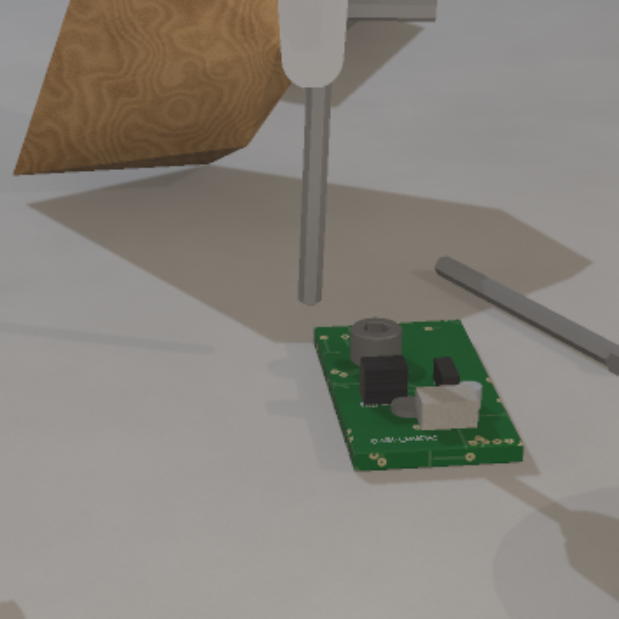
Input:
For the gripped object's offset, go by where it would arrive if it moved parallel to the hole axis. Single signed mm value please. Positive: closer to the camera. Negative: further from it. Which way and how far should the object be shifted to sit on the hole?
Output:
6.7

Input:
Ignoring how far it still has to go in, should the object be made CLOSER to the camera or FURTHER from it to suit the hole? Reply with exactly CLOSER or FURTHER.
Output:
CLOSER

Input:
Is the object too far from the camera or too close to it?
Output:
Too far from the camera, by 6.7 mm.

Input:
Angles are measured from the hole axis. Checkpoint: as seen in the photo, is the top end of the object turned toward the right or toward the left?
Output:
right

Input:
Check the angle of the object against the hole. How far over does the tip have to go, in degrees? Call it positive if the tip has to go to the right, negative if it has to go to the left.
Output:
+2°

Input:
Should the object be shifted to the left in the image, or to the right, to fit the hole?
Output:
It should be shifted to the right.

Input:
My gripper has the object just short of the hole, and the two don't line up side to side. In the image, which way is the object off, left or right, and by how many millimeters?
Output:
Left, 13.4 mm

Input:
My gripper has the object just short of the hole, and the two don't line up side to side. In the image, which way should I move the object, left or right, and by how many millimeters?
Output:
Right, 13.4 mm
